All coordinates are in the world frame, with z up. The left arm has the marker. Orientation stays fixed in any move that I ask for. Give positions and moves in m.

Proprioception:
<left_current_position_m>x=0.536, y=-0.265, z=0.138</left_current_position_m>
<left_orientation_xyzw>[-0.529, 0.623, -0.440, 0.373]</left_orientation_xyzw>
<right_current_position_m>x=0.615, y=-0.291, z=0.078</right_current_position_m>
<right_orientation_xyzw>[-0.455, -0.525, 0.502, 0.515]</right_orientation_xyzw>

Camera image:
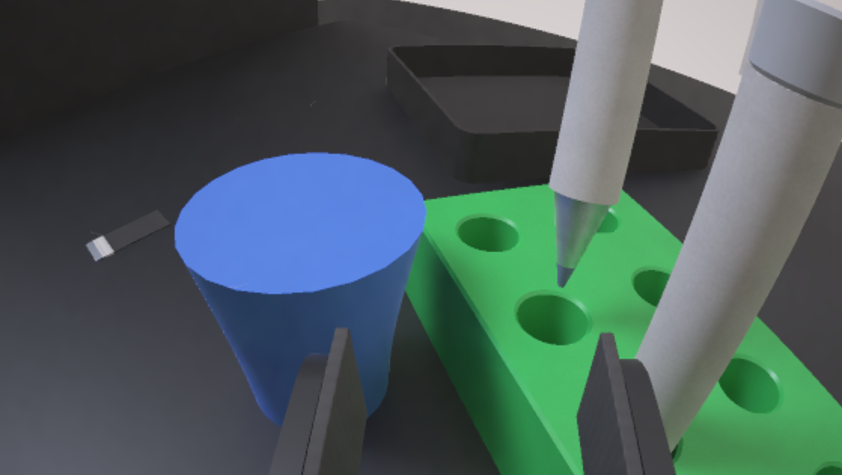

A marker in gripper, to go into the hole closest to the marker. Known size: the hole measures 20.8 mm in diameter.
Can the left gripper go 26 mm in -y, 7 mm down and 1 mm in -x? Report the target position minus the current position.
x=-0.001, y=-0.026, z=-0.007
